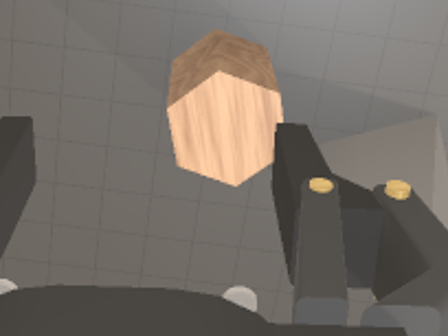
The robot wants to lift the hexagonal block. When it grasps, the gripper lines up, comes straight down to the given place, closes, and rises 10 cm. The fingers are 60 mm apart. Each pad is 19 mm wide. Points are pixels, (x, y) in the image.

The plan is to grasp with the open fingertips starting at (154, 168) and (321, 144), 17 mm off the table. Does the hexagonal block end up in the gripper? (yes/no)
no
